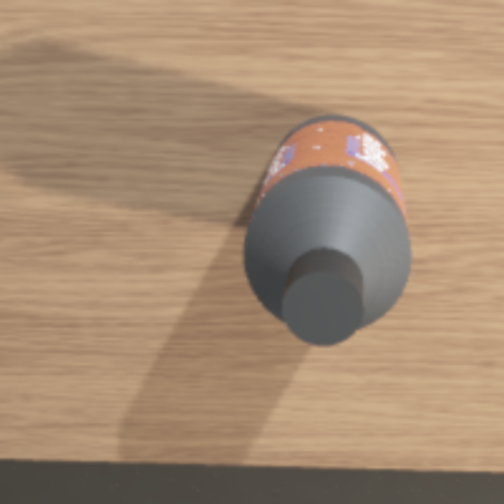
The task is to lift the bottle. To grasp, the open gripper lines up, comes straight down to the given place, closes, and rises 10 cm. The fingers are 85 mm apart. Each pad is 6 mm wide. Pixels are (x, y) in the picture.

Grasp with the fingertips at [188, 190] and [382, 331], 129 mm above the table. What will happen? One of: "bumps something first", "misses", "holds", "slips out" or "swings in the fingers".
holds
